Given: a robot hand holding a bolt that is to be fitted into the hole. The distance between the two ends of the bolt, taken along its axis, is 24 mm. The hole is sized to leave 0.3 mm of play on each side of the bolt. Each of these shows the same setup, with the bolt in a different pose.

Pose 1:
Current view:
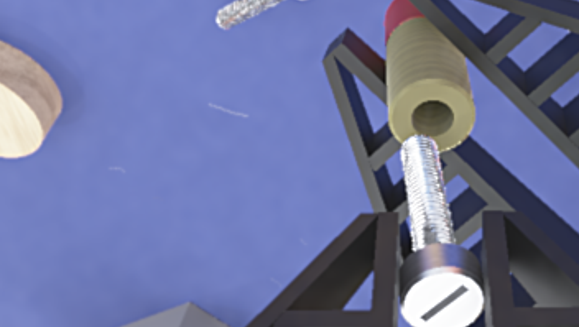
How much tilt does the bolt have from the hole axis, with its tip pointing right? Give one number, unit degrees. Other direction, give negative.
-2

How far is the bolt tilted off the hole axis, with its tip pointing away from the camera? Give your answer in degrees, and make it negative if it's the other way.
0

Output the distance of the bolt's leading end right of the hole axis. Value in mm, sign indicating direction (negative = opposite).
-2
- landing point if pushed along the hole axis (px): x=419, y=147

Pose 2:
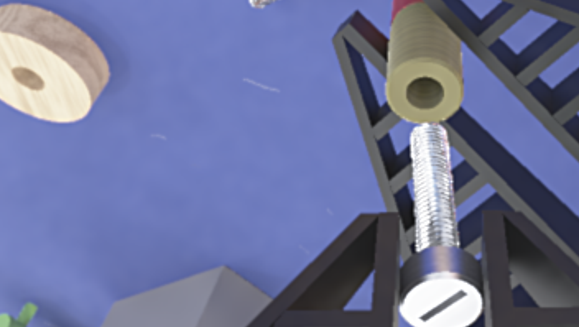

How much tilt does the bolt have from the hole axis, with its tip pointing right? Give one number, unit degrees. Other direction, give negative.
-3

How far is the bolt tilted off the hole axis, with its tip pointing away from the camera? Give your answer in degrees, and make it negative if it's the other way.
-4

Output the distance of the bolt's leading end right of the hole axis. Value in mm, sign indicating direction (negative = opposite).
1
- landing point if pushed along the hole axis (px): x=429, y=81

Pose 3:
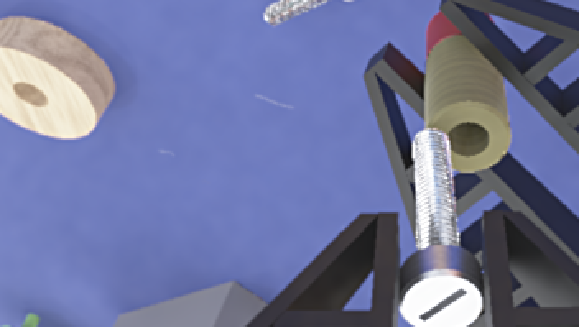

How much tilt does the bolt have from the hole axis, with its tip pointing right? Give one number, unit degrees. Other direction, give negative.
-2

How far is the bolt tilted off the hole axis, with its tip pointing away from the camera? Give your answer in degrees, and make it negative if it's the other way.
-1

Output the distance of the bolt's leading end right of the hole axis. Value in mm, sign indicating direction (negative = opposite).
-4
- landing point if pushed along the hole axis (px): x=431, y=139

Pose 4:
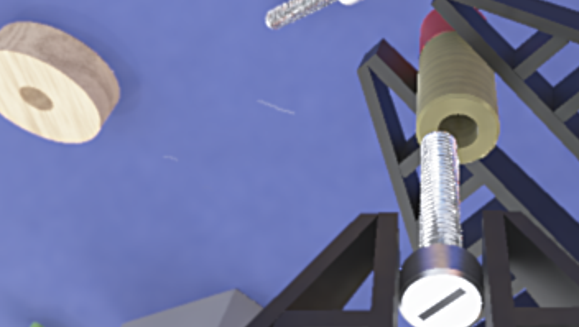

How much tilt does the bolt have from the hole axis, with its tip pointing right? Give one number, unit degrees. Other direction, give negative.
-1

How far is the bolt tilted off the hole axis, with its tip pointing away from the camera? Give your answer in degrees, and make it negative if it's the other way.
-1

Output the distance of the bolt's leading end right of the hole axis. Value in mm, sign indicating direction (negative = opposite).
-2
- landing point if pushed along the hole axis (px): x=439, y=131

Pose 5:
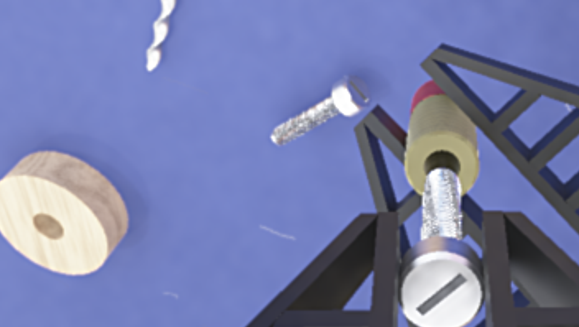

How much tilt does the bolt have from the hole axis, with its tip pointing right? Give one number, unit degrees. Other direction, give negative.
0

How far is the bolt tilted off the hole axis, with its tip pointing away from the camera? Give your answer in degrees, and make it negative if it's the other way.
0

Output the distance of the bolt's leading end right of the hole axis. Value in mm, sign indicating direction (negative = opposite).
0
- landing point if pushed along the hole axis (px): x=442, y=140

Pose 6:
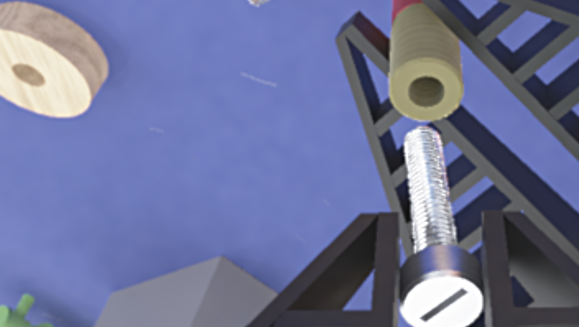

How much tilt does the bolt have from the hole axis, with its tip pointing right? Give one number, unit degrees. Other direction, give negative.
-4

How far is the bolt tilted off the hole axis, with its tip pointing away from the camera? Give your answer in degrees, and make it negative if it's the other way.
-2

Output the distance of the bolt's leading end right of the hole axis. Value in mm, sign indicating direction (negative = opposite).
-1
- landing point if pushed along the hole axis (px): x=421, y=67
